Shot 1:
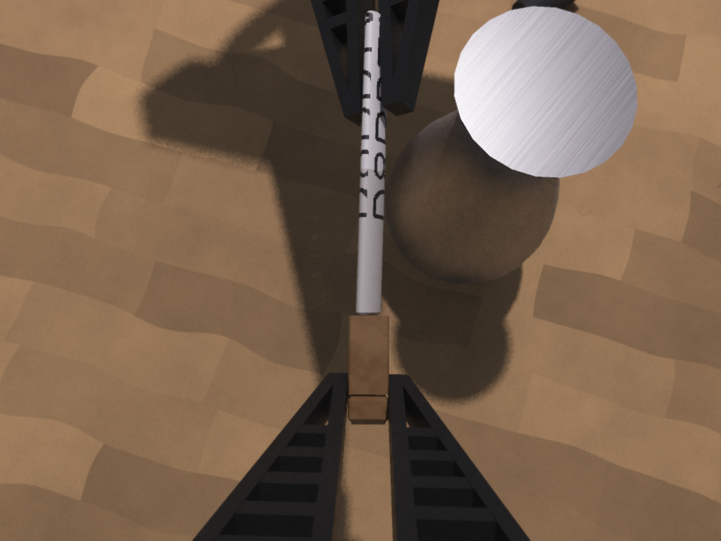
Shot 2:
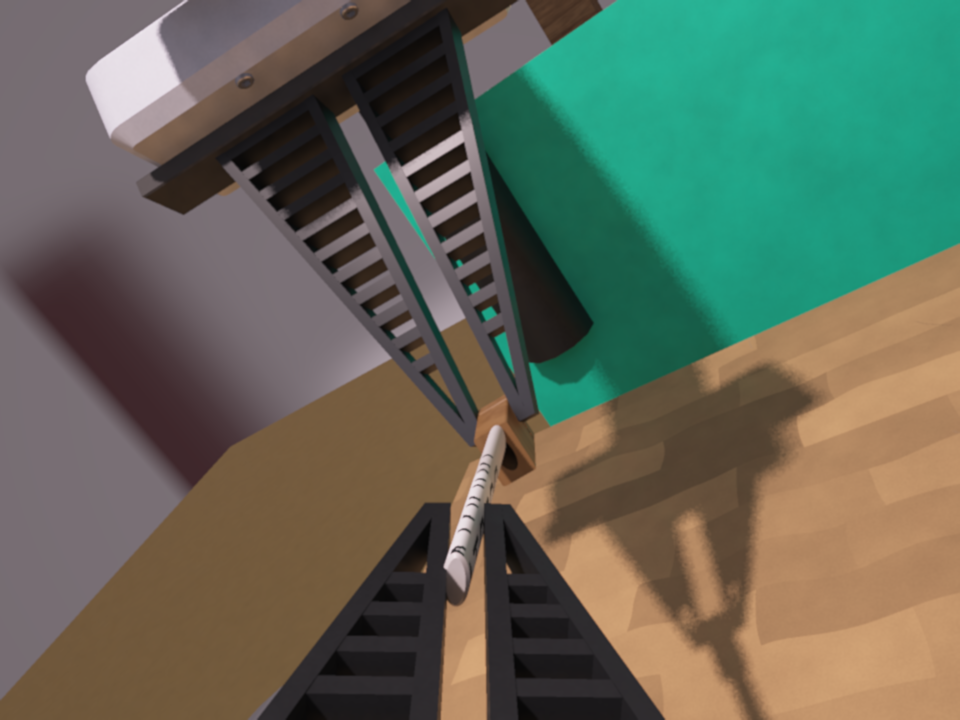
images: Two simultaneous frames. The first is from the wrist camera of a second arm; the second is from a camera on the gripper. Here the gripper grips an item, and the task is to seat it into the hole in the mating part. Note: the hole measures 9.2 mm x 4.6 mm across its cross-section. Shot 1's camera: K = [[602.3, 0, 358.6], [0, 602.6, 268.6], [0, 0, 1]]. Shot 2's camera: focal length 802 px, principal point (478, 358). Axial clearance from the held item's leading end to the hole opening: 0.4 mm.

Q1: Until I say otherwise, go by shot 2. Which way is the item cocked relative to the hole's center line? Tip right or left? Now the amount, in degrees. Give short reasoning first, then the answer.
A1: Tip at (496, 442)
50 mm back along its center line: (472, 524)
If it were straight, that would be at (488, 538)
The difference has a component of 17.0 px left
At about 5.58 px/mm, that's 17.0 / 5.58 = 3.0 mm
Its tail end leans asin(3.0 / 50) = 3° that way, so its tip points right
=> 3° right
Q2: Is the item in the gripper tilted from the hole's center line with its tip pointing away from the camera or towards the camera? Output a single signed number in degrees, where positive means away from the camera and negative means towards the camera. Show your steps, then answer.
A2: Tip at (496, 442)
50 mm back along its center line: (472, 524)
If it were straight, that would be at (488, 538)
The difference has a component of 12.3 px towards the camera
At about 5.11 px/mm, that's 12.3 / 5.11 = 2.4 mm
Its tail end leans asin(2.4 / 50) = 3° that way, so its tip points away from the camera
=> +3
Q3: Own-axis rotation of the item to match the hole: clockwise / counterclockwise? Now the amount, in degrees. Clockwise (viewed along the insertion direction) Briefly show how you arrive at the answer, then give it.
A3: Across its tip, its midline runs from (490, 442) to (503, 442)
Matched to the hole, that would run from (491, 445) to (502, 439)
So it's rolled about 34° clockwise
=> 34° counterclockwise
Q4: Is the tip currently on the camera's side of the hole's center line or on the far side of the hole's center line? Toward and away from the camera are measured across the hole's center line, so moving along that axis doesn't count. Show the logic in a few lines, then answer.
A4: Shot 2: tip at (496, 442), hole at (505, 454)
Shot 1: tip at (368, 314), hole at (368, 316)
Let g be the gap along the axis, d the offset away from shot 2's camera, and s the offset to the right in shot 2
s ≈ -2.1 mm
In shot 2 it looks -2.7 mm out along the axis: 0.36 g + 0.93 d + 0.01 s = -2.7
In shot 1 it looks 0.4 mm out along the axis: 1.0 g - 0.02 d - 0.01 s = 0.4
Solving: g = 0.3 mm, d = -3.0 mm
=> Camera's side
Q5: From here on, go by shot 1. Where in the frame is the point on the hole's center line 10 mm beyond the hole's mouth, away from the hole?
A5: (368, 275)
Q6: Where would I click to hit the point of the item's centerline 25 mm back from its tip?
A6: (371, 210)
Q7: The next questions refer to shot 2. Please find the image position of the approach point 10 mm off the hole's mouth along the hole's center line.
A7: (504, 470)
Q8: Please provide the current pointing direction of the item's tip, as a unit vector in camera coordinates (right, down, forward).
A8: [0.11, -0.19, 0.98]
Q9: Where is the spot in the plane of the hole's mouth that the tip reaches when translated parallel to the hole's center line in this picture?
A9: (496, 442)
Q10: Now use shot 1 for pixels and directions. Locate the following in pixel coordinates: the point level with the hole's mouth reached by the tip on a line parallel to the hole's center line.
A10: (368, 316)
